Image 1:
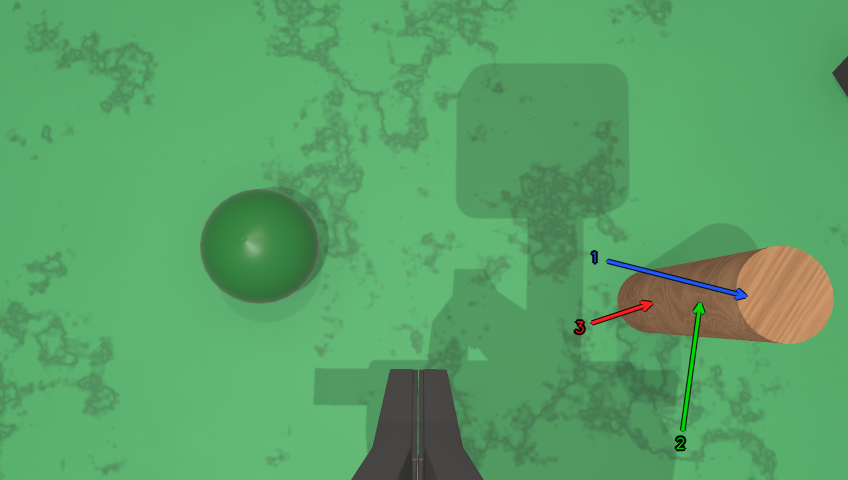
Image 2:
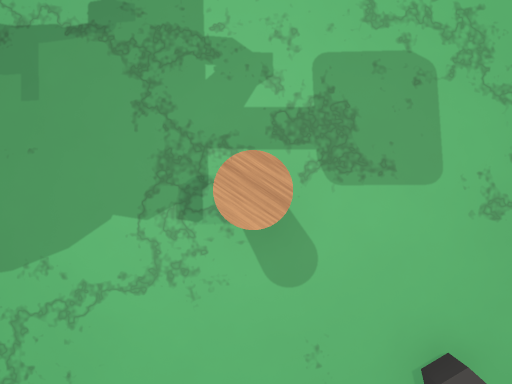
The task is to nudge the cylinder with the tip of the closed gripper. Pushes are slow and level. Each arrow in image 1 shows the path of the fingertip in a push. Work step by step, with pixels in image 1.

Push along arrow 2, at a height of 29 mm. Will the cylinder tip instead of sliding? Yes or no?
Center of mass: (700, 298)
Path: (682, 429) to (699, 304)
The push is 29 mm up, and the edge of the base is 17 mm past the center of mass.
Tipping takes table friction over about 0.6, and most tables have less.
Answer: No
